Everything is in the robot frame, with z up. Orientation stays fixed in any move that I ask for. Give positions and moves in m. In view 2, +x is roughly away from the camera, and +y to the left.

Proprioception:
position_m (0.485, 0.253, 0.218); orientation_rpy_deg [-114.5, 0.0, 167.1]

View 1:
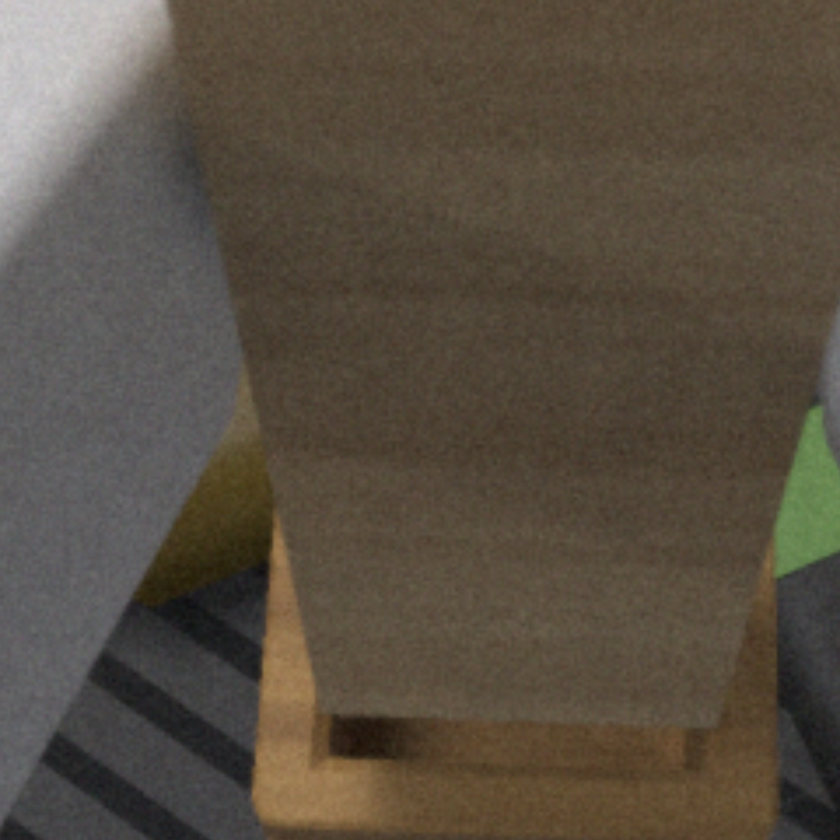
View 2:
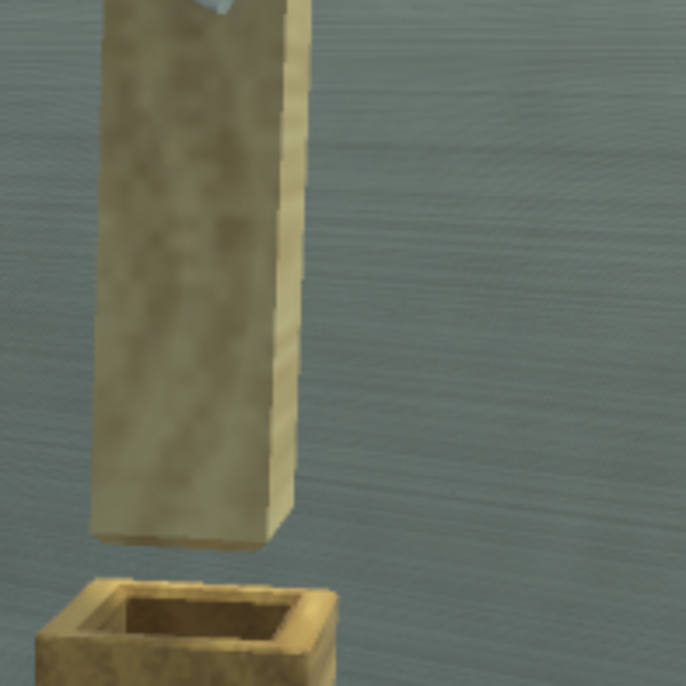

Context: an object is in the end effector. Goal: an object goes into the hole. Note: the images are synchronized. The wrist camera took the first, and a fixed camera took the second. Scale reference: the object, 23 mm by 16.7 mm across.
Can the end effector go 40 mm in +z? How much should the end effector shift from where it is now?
(0.000, 0.000, 0.040)
